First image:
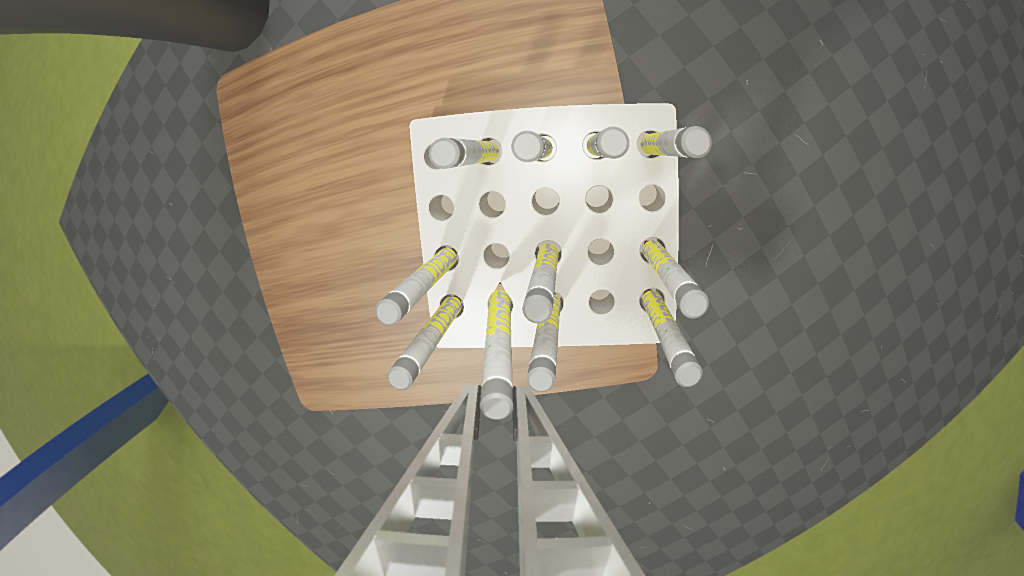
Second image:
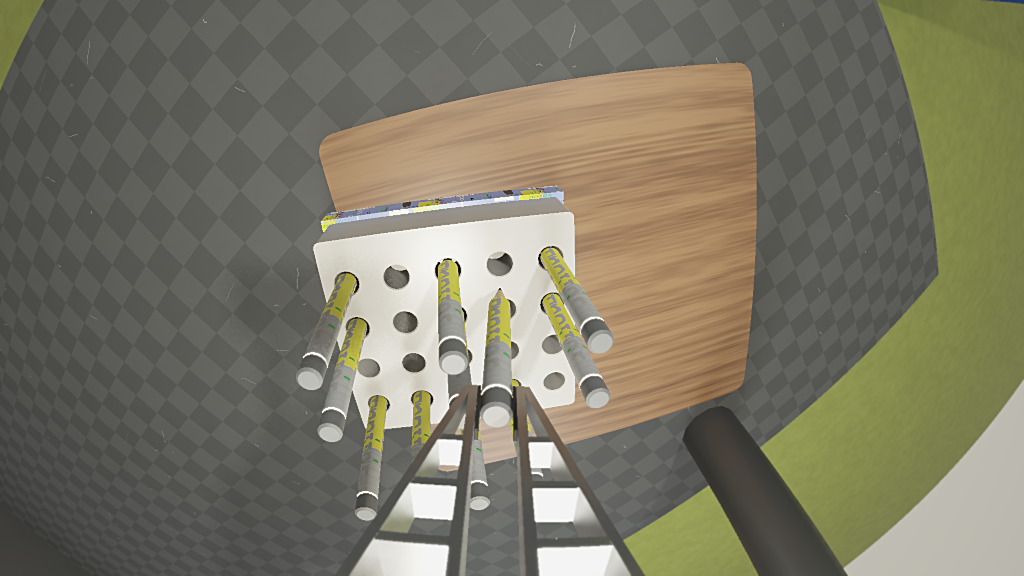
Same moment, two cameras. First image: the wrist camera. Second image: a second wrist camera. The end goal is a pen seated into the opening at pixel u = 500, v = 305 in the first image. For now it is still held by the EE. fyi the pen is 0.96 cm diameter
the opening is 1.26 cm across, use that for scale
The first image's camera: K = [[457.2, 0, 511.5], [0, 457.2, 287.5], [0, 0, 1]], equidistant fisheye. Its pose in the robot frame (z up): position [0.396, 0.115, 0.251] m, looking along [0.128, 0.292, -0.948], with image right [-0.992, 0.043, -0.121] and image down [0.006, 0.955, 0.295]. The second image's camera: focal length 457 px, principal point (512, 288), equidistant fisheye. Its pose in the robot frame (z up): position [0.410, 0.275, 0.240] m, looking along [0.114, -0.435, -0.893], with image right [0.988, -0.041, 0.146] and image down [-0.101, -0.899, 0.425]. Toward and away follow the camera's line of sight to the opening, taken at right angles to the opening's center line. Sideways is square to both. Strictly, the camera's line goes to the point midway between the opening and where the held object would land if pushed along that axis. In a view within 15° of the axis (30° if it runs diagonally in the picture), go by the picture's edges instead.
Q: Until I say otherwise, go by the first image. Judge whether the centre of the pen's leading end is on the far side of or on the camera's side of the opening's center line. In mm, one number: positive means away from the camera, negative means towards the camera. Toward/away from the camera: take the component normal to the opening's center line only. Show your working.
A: The first image: leading end at (500, 282), opening at (500, 305)
The second image: leading end at (499, 288), opening at (499, 264)
Let g be the gap along the axis, d the offset away from the first image's camera, and s the offset to the right in the first image
s ≈ -4.8 mm
In the first image it looks -10.1 mm out along the axis: 0.36 g + 0.93 d + 0.03 s = -10.1
In the second image it looks 11.2 mm out along the axis: 0.4 g - 0.7 d - 0.59 s = 11.2
Solving: g = 1.3 mm, d = -11.2 mm
=> -11.2
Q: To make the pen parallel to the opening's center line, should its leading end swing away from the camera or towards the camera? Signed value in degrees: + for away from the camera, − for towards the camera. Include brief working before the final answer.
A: Leading end at (500, 282)
50 mm back along its center line: (498, 328)
If it were straight, that would be at (481, 320)
The difference has a component of 1.2 px away from the camera
At about 2.38 px/mm, that's 1.2 / 2.38 = 0.5 mm
Its rear end leans asin(0.5 / 50) = 1° that way, so its leading end points towards the camera
=> 1
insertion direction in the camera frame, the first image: [0.12, -0.30, 0.95]
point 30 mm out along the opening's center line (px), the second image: (508, 291)
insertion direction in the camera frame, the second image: [-0.15, -0.43, 0.89]
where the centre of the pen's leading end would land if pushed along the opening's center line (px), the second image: (499, 287)
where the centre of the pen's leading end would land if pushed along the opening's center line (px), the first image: (500, 282)
